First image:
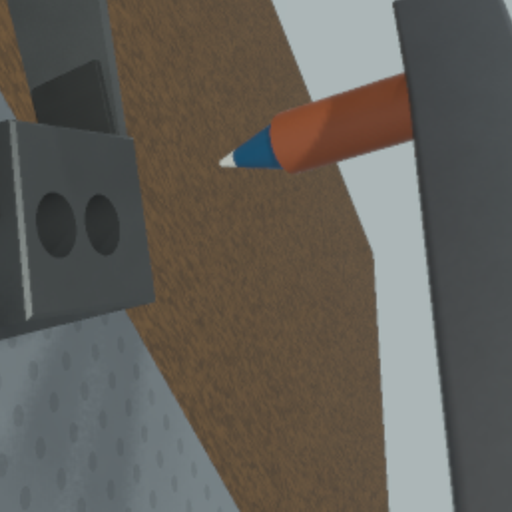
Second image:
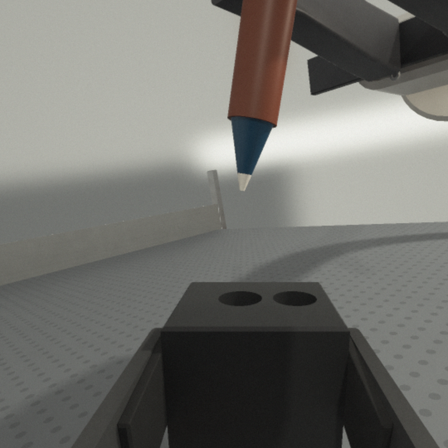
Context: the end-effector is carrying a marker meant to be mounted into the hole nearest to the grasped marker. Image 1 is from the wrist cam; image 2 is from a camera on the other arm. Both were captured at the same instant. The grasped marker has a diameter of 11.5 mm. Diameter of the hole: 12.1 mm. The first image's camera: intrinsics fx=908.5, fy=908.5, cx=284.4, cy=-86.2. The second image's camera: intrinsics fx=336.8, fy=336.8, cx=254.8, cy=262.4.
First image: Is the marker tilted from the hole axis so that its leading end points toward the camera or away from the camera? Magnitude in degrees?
Away, 9.1 degrees

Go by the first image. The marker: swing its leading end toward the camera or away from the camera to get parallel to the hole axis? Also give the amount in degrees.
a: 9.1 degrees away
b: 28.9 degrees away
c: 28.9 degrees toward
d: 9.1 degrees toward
d

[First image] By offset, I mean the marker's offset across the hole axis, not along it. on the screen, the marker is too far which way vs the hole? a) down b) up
b

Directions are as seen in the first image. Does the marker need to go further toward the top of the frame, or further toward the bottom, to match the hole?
Further toward the bottom
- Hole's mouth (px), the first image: [102, 224]
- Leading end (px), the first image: [221, 163]
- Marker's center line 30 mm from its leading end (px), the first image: [354, 122]
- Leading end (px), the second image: [242, 190]
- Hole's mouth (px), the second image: [240, 298]
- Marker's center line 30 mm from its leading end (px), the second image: [262, 53]
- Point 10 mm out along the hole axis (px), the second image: [239, 262]
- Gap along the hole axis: 29.1 mm
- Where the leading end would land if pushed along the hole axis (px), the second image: [243, 304]
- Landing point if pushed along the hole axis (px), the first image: [97, 199]

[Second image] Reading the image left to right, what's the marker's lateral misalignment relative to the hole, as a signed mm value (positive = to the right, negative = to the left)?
+0.7 mm

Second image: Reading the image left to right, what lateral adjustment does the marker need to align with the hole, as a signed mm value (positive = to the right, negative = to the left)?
-0.7 mm
